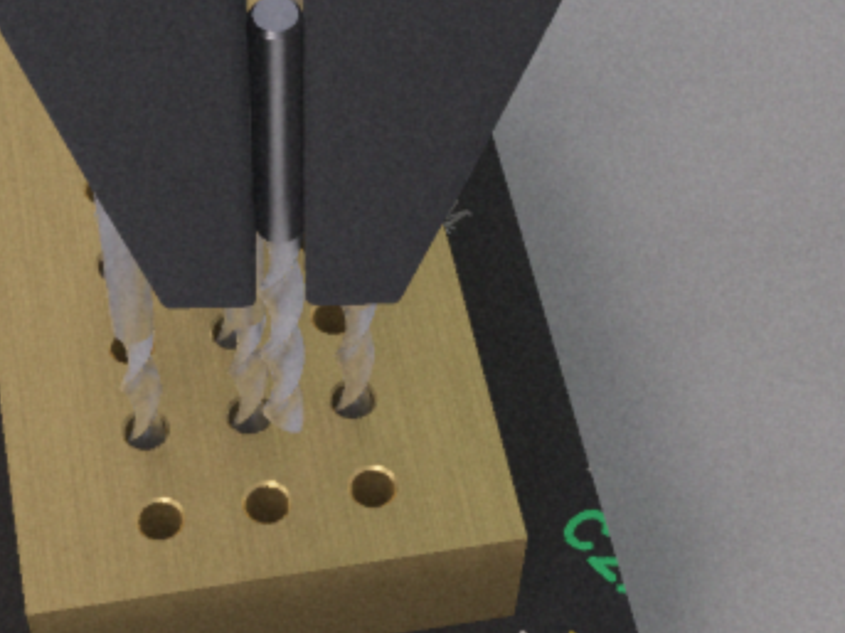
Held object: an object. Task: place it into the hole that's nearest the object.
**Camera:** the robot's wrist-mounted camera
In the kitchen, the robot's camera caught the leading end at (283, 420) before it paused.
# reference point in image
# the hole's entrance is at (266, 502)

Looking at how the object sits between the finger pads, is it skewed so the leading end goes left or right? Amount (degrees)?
0 degrees
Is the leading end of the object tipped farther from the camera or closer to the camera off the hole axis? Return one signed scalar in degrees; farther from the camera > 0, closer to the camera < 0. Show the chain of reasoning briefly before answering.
If it were straight, the object would be seen about 33° from end-on
It's seen about 30° from end-on
Its tail end leans 33 - 30 = 3° closer to the camera, so its leading end points farther from the camera
Answer: 3
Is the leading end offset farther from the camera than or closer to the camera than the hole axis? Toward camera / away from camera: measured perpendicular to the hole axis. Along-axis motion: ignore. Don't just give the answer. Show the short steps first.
Leading end at (283, 420), hole at (266, 502)
Gap along the axis ≈ 9.9 mm
Pushed straight in, it lands at (284, 481)
Its miss has a component of 21.1 px farther from the camera
Scale that way ≈ 9.51 px/mm
Offset = 21.1 / 9.51 = 2.2 mm
Answer: farther
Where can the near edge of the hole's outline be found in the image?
(267, 521)
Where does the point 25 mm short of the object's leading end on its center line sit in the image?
(280, 255)
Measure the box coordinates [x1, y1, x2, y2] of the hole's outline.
[244, 483, 288, 521]
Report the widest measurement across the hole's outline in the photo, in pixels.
44
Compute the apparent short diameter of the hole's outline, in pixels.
37
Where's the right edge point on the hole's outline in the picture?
(288, 502)
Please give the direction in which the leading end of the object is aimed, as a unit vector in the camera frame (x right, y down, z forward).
[0.02, 0.47, 0.88]
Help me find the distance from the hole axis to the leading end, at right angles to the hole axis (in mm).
2.8
